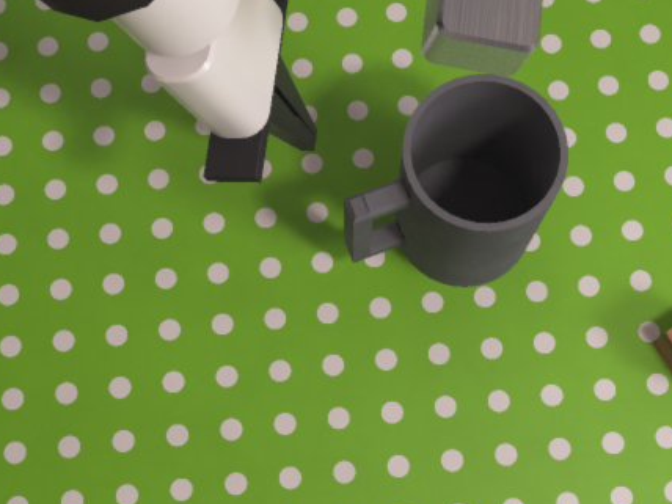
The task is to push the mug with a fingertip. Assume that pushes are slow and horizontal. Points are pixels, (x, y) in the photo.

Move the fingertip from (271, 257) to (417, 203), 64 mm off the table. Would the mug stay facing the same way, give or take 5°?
Yes
